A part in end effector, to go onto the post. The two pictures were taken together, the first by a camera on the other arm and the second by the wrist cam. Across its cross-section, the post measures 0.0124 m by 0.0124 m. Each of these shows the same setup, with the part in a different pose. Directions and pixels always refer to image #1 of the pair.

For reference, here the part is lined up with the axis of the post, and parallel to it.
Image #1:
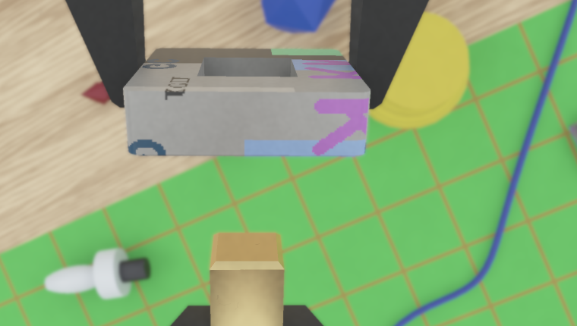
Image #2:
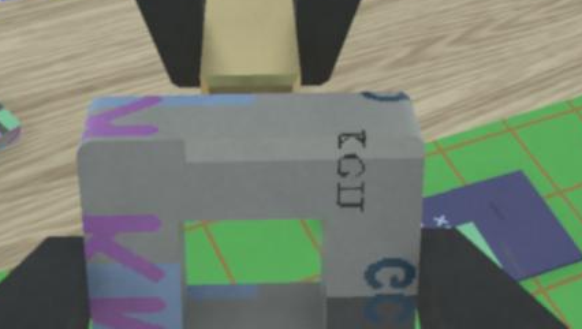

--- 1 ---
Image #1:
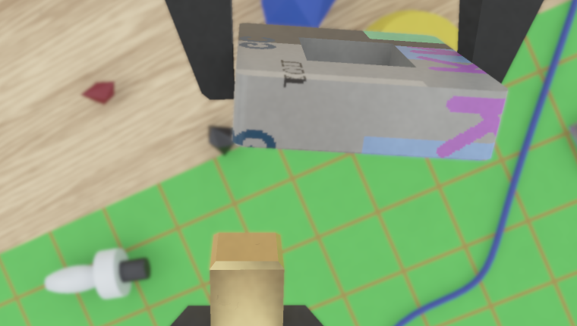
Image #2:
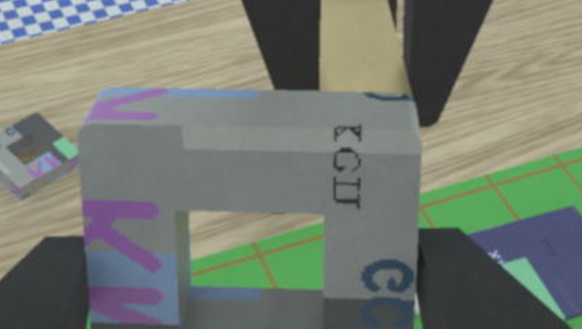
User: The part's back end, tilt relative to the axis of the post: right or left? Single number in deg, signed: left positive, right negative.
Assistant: -4
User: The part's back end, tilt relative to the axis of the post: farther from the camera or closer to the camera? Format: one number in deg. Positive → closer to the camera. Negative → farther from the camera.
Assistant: +3
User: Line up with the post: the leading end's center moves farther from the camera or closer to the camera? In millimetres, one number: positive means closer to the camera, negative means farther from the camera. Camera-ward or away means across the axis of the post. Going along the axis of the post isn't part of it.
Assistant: -6.1

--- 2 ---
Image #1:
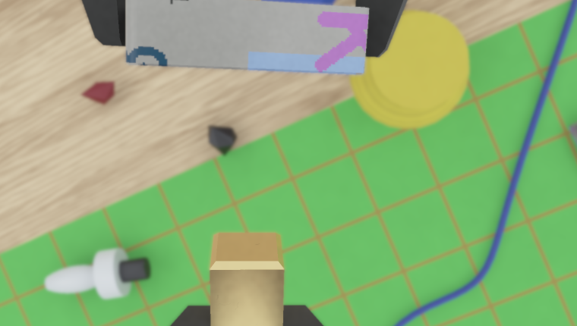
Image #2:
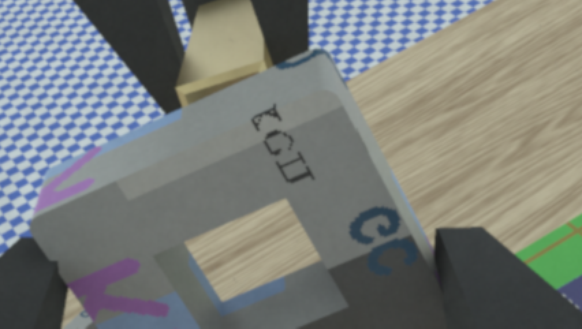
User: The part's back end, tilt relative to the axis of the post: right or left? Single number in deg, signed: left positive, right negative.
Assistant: -2
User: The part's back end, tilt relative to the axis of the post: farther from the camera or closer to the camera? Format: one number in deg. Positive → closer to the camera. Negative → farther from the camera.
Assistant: -11
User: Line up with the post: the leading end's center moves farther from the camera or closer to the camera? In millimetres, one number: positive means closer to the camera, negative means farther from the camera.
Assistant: +2.7

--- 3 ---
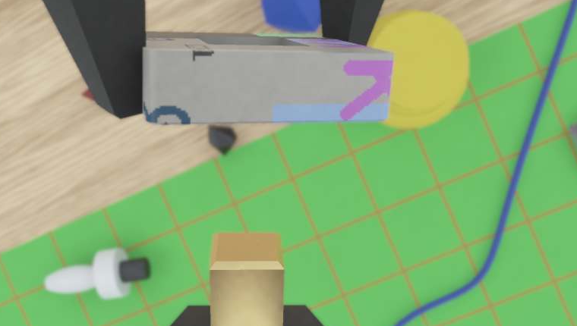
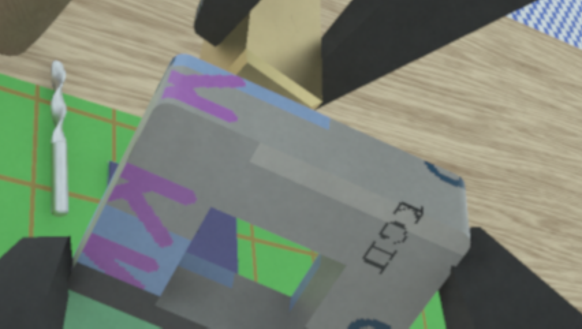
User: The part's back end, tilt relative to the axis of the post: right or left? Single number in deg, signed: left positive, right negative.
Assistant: -2
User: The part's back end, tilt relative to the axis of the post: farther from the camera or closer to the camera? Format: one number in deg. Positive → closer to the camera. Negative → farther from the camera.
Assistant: -5
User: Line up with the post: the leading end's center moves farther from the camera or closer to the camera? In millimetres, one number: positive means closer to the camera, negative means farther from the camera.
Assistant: -2.7

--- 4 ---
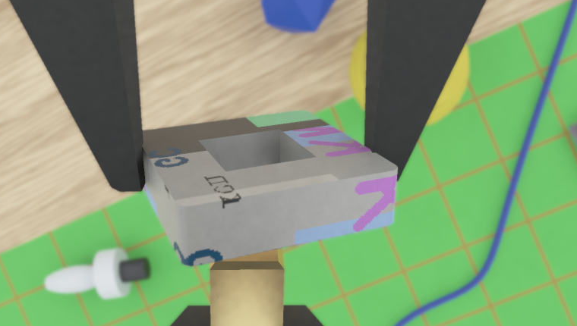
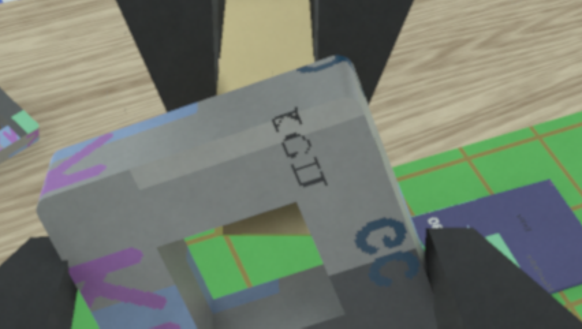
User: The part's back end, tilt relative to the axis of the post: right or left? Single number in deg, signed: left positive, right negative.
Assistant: +2
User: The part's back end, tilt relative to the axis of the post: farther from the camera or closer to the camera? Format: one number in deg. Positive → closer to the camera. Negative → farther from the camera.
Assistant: +1
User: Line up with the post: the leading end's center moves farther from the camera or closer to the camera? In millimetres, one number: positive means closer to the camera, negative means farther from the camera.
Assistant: -3.2
